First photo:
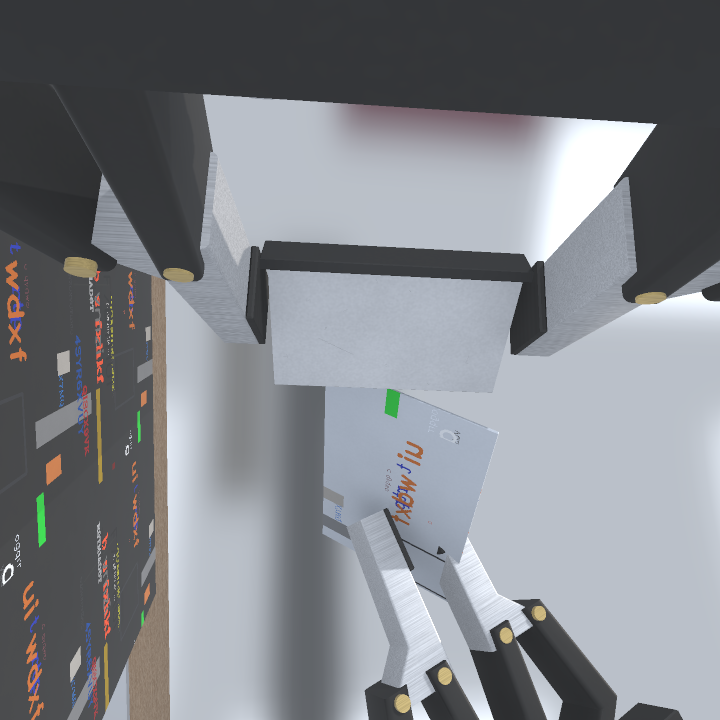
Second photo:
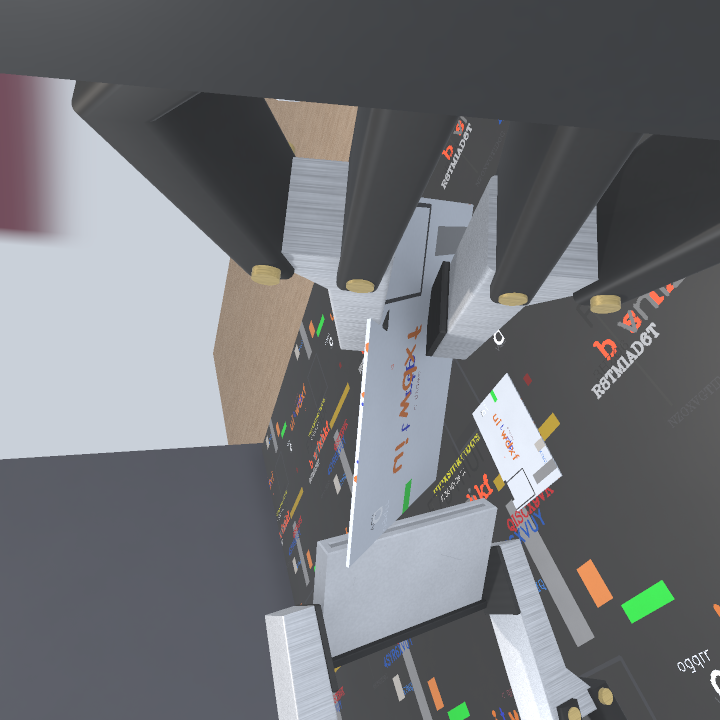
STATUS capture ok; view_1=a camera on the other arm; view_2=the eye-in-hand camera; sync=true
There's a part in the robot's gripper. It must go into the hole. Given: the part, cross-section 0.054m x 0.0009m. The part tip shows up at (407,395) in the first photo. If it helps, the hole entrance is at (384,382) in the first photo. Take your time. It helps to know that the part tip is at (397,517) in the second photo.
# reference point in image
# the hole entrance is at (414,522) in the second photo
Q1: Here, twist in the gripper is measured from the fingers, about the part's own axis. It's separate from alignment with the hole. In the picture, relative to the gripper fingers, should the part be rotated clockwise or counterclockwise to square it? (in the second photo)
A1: It should be rotated counterclockwise.
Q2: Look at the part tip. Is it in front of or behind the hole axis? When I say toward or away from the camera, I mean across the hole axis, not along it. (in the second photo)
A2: in front
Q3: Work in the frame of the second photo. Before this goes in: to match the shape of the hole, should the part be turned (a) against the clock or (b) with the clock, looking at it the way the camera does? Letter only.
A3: b
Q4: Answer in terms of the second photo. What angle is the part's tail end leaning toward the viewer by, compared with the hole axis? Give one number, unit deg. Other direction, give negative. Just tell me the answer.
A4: 0
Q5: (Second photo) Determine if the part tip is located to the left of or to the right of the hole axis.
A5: left
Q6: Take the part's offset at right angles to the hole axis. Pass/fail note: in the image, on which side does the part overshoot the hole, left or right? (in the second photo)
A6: Left
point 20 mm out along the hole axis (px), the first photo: (378,433)
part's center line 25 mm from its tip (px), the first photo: (398,456)
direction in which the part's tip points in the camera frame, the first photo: [0.06, -0.79, -0.62]
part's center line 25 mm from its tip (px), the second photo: (406,436)
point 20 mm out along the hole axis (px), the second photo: (422,460)
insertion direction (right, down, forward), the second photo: [-0.08, 0.95, 0.29]
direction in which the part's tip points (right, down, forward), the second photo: [-0.08, 0.95, 0.29]
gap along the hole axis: 4 mm
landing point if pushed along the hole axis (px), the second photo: (396,529)
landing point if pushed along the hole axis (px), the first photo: (408,384)
